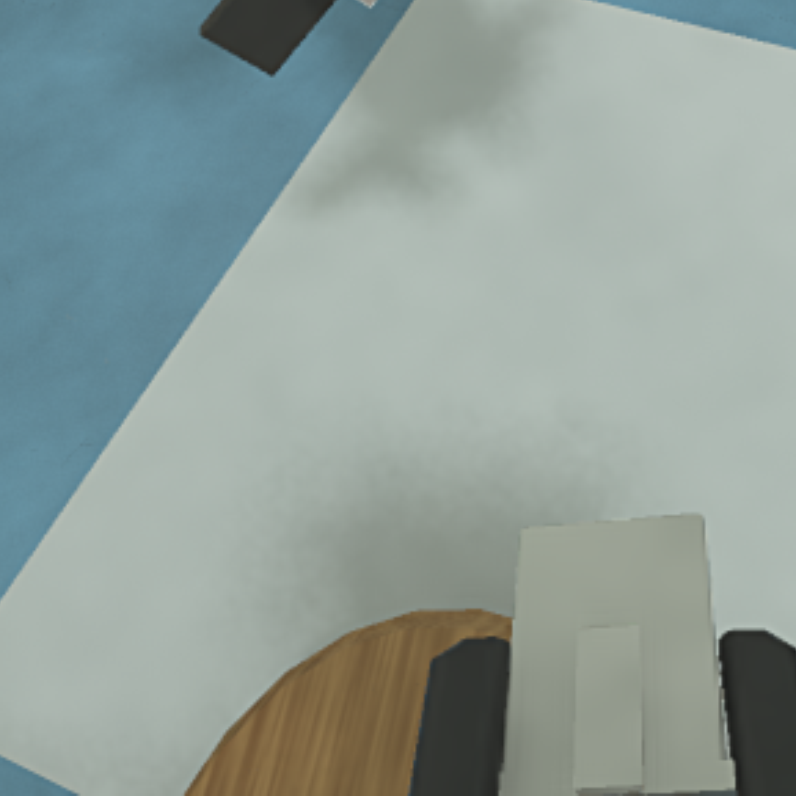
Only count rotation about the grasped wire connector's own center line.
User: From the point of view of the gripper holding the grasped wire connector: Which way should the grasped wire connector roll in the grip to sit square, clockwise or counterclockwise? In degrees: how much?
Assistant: clockwise, 8.4°
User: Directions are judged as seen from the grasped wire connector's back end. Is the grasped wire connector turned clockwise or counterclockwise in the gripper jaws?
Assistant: counterclockwise
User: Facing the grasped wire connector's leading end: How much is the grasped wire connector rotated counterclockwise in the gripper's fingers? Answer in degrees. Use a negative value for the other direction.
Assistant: -8.4
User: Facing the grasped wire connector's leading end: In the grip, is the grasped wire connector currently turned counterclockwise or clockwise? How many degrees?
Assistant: clockwise, 8.4°
